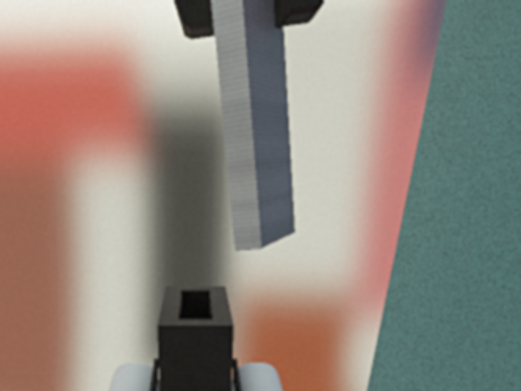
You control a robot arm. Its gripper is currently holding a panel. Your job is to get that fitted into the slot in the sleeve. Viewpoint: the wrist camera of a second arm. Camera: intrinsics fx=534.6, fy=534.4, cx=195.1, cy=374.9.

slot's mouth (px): [195, 303]
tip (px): [267, 241]
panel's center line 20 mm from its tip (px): [257, 108]
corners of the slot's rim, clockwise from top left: [181, 290], [209, 290], [213, 319], [178, 319]
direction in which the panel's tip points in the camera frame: [0.12, 0.93, 0.34]
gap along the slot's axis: 10.4 mm
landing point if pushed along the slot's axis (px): [264, 302]

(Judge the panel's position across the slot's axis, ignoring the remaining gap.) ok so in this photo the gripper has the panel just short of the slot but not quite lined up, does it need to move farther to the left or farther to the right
farther to the left

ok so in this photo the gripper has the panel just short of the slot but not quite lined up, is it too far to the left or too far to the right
too far to the right

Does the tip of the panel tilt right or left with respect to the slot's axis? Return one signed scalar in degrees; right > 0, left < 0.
7

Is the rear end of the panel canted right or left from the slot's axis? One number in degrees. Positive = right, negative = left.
-7

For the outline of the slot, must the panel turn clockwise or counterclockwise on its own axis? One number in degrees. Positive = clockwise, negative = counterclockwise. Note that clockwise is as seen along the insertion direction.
-26

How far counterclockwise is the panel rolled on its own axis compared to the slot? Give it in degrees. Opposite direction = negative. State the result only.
-26

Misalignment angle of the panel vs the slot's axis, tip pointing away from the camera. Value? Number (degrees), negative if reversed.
-2

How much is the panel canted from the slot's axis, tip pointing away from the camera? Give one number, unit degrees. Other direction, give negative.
-2

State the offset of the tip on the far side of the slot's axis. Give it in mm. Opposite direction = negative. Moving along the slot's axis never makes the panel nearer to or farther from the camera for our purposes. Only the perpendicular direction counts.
1.4
